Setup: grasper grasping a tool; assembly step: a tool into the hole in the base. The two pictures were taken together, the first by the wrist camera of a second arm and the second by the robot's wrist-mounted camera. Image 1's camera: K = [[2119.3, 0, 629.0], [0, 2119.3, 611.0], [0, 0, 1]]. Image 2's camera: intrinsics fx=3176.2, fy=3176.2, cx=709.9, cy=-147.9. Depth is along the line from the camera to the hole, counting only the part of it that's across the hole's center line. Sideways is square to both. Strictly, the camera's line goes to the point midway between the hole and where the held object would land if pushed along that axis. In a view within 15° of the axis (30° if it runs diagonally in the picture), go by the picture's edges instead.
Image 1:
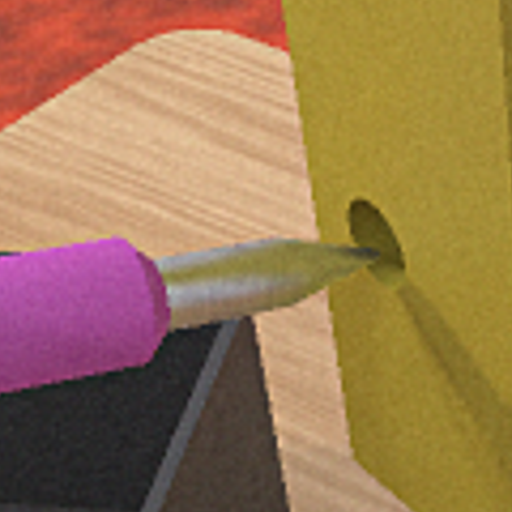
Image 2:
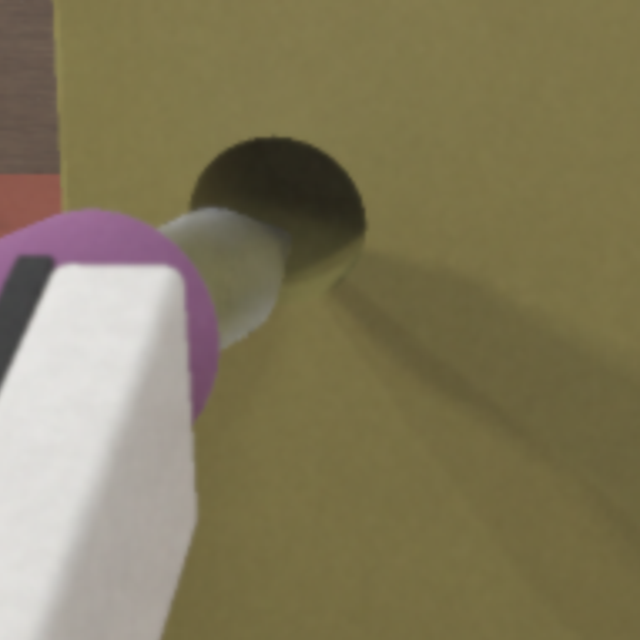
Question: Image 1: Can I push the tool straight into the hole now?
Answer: Not yet. Swing the tool's rear end 13° toward the bottom of the picture, pivoting on its tip. Then guide it straight in.
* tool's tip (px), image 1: [376, 254]
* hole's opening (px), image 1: [376, 244]
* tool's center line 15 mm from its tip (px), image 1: [208, 286]
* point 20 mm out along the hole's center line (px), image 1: [168, 343]
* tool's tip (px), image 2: [282, 239]
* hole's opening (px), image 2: [277, 221]
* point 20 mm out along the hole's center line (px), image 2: [173, 408]
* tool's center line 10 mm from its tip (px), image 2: [203, 281]
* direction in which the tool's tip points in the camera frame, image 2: [0.20, -0.06, 0.98]
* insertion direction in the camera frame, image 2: [0.07, -0.25, 0.97]
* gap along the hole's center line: 0 mm
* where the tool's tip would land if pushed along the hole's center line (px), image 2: [284, 237]
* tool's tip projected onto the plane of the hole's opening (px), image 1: [379, 253]
